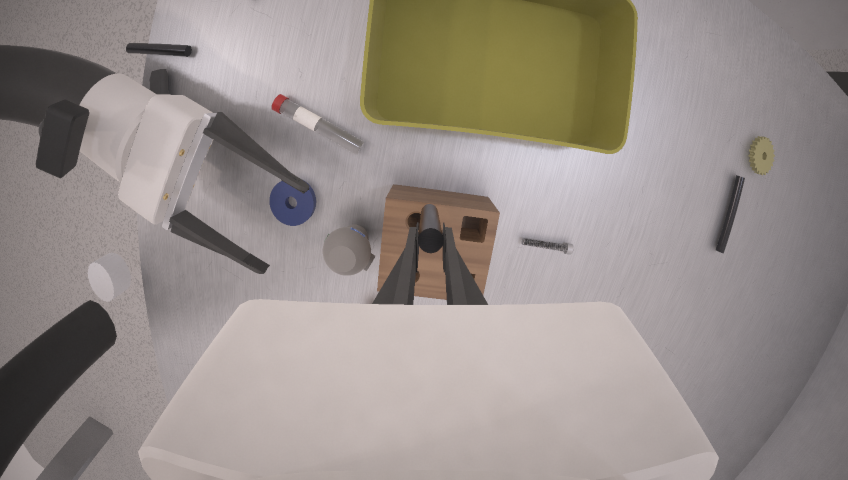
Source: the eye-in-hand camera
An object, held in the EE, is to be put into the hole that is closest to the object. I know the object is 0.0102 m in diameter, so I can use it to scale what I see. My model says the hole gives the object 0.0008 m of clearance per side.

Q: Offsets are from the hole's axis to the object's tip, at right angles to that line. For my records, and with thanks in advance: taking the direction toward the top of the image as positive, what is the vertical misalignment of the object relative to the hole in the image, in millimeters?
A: +10 mm

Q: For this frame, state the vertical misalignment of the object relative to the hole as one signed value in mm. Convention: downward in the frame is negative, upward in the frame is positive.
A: +10 mm

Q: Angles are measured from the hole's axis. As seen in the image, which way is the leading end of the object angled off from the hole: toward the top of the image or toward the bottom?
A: bottom

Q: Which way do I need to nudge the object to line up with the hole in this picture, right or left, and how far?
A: Left, 8 mm

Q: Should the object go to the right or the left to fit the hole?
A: It should go to the left.
